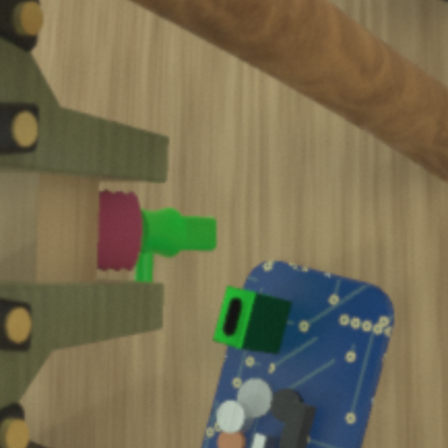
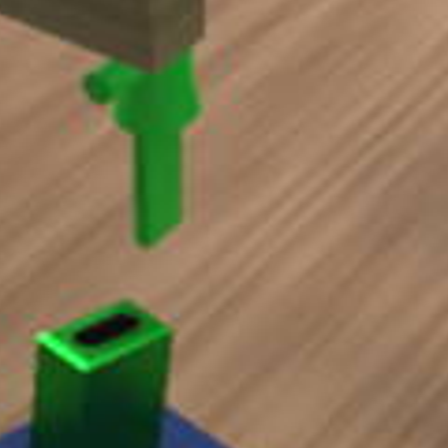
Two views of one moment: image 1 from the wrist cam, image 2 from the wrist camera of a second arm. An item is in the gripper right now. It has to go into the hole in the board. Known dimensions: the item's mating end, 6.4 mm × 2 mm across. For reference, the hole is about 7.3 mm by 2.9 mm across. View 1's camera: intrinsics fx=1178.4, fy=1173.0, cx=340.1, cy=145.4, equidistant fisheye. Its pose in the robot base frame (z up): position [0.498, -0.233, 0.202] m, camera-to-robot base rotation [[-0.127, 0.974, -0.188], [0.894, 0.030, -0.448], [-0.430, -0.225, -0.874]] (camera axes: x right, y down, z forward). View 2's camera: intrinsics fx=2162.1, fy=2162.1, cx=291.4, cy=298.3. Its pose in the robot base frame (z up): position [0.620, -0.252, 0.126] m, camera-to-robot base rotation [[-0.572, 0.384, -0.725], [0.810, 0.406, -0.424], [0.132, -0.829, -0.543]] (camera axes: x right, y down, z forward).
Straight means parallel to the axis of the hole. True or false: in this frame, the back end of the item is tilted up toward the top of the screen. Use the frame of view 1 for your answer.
False
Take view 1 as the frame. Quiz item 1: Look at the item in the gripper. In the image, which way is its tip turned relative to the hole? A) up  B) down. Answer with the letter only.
A
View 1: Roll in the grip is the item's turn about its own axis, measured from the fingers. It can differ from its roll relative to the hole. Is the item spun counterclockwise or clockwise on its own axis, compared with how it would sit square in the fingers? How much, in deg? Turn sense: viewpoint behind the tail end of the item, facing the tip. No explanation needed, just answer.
0.0°
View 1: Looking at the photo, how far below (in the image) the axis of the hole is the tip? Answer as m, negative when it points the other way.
-0.0139
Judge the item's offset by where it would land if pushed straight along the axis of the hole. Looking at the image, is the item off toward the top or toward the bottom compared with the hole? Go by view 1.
It's off toward the top of the image.
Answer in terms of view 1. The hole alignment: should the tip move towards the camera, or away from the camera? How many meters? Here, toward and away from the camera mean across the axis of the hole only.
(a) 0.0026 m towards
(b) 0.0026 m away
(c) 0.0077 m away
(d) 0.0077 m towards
d
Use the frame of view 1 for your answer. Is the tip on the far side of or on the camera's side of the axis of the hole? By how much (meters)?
0.0077 m to the far side
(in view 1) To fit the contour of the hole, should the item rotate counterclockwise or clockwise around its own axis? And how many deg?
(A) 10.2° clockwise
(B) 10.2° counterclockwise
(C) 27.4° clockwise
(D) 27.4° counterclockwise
A
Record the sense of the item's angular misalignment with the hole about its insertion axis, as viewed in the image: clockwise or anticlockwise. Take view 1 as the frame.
anticlockwise
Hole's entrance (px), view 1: (232, 316)
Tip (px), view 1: (212, 234)
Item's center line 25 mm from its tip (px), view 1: (129, 231)
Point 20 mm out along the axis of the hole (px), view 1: (172, 304)
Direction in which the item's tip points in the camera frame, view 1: [0.47, 0.08, 0.88]
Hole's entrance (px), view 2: (107, 329)
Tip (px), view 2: (158, 230)
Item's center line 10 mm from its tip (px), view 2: (157, 144)
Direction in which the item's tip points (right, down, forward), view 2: [-0.03, 0.78, 0.63]
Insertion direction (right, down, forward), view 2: [-0.13, 0.83, 0.54]
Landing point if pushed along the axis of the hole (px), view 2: (157, 242)
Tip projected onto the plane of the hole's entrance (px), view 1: (216, 235)
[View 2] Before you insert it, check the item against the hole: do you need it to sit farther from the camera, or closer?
Closer
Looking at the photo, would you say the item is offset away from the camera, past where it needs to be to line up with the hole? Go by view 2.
Yes
